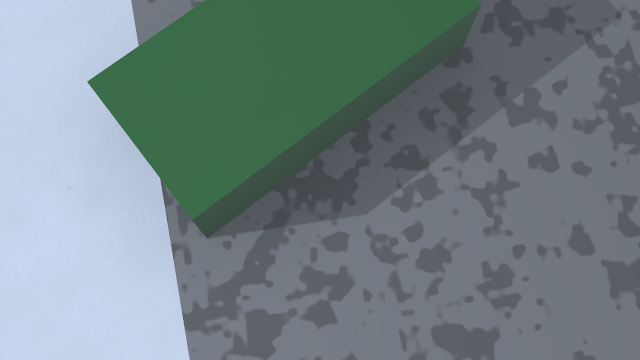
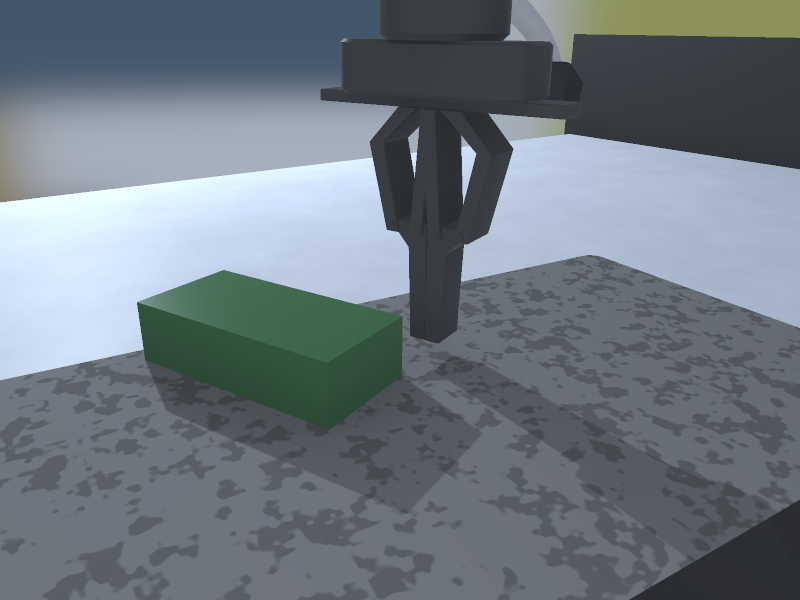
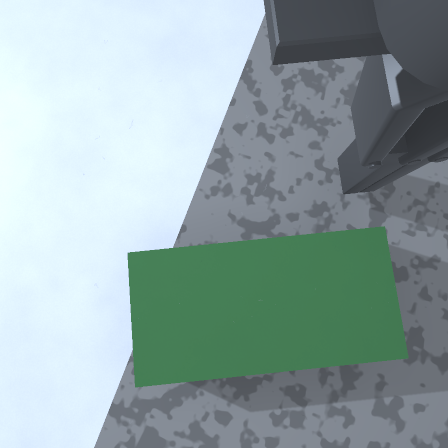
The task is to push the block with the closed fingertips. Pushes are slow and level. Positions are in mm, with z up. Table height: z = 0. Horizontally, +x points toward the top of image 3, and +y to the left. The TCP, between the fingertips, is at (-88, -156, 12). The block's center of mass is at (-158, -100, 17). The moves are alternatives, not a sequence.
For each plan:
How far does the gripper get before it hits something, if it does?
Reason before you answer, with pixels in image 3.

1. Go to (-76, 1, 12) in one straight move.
Path of the gripper's tip: (355, 174) to (85, 155)
Height above the table: 12 mm to 12 mm
Nothing is in the way.
Answer: All the way

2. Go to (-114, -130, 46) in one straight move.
Path of the gripper's tip: (355, 174) to (332, 206)
Height above the table: 12 mm to 46 mm
Nothing is in the way.
Answer: All the way
